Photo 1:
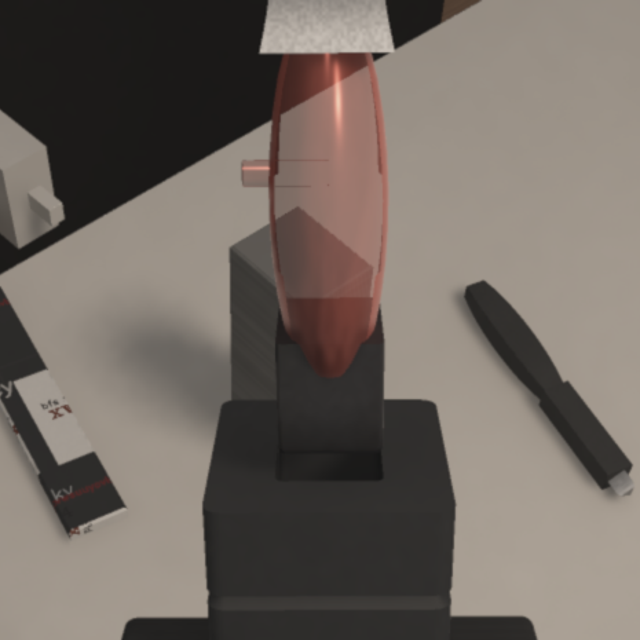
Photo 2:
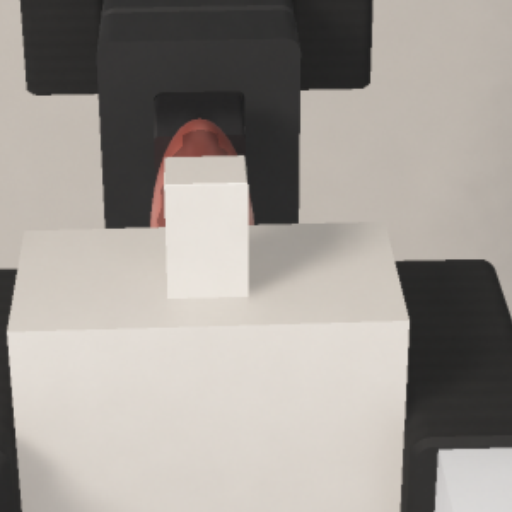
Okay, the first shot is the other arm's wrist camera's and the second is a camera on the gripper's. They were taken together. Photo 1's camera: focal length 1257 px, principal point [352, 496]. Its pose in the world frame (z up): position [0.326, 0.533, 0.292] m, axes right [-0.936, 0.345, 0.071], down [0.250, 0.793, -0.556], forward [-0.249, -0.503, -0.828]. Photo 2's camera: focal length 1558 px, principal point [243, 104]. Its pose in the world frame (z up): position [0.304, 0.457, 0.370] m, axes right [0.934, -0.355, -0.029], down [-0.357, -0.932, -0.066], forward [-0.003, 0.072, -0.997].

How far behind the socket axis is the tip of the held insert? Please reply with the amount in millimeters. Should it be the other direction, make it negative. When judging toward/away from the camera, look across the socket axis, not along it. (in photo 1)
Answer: -1.8
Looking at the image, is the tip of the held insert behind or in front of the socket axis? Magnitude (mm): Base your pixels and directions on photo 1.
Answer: in front, 1.8 mm
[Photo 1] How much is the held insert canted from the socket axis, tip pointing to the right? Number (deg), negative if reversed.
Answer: 0
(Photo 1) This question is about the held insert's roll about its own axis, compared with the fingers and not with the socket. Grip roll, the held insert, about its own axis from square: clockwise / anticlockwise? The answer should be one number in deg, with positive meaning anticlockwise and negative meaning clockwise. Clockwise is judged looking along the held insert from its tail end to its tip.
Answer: 0
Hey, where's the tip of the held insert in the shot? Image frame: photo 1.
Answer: [330, 426]
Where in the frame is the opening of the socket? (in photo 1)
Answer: [329, 450]
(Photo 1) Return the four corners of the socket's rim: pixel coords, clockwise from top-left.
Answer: [279, 423], [378, 423], [383, 481], [274, 481]
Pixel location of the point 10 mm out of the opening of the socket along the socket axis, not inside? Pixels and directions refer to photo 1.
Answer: [328, 354]
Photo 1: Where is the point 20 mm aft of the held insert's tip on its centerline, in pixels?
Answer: [328, 217]
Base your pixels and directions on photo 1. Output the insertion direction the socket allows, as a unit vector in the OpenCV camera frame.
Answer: [-0.01, 0.89, 0.45]
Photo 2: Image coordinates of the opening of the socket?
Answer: [200, 145]
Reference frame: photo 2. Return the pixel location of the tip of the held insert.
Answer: [199, 144]
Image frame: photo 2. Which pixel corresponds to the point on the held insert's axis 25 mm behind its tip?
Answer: [203, 260]
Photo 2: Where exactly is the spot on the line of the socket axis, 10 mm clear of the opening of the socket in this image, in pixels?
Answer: [201, 186]
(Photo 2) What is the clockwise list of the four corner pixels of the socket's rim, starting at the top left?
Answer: [154, 92], [244, 90], [245, 195], [157, 197]
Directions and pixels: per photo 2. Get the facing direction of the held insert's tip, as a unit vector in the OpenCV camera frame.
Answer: [-0.04, -0.43, 0.90]
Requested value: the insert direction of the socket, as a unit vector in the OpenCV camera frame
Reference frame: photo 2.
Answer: [-0.04, -0.43, 0.90]
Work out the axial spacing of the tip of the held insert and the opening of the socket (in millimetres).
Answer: 3.4 mm
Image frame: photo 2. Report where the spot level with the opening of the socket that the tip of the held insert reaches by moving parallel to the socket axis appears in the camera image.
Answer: [198, 131]
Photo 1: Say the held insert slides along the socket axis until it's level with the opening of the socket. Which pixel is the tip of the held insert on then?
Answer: [330, 458]
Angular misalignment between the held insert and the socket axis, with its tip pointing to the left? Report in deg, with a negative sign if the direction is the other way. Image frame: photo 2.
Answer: 0
